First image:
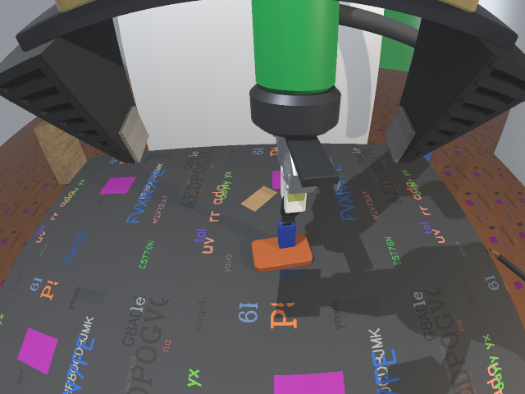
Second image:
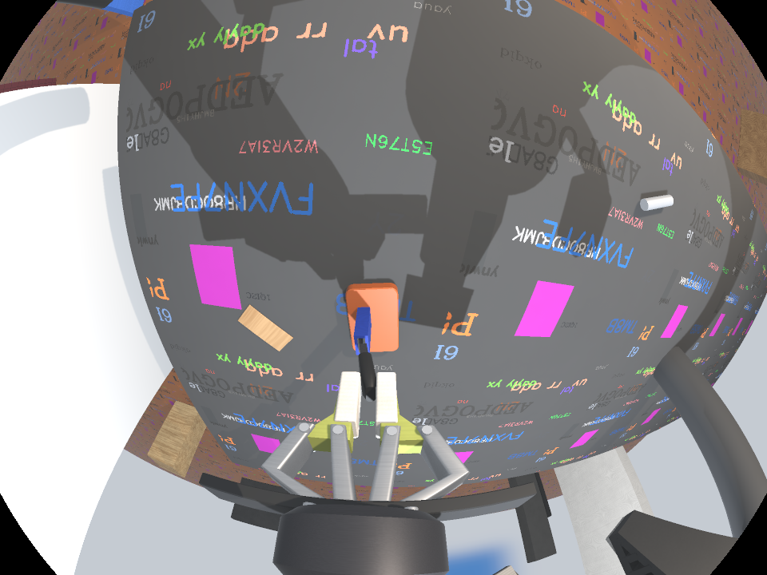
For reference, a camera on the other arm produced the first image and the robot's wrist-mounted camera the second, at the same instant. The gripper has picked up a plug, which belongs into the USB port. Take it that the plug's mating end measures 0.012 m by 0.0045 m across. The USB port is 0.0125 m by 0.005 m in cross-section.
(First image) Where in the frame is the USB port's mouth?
(287, 223)
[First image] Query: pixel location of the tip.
(287, 220)
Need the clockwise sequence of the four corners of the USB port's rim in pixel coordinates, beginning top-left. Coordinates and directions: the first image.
(280, 222), (292, 220), (293, 224), (281, 226)
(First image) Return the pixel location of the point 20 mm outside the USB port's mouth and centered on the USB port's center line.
(287, 208)
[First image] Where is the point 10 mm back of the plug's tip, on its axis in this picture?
(289, 214)
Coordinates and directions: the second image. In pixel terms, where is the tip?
(363, 351)
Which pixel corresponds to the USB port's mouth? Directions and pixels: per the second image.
(361, 345)
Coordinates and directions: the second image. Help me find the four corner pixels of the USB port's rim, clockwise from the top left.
(357, 338), (364, 338), (366, 352), (358, 352)
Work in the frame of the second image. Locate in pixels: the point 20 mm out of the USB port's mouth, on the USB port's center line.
(359, 368)
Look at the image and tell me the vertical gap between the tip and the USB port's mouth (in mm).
5.3 mm
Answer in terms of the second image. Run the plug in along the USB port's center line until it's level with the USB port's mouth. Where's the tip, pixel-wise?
(363, 345)
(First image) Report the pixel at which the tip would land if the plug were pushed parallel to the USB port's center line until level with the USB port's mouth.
(287, 224)
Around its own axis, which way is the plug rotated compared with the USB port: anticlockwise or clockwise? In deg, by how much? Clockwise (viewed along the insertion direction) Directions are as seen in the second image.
clockwise, 2°
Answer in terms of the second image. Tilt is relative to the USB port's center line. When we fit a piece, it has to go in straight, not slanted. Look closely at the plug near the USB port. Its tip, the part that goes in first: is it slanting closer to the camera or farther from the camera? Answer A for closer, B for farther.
B
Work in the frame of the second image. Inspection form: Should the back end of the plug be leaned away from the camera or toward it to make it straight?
The back end should be leaned 7° away from the camera.
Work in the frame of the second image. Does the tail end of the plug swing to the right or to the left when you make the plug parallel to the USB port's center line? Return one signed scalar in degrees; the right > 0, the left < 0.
-8
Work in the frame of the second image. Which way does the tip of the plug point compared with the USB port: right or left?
Left
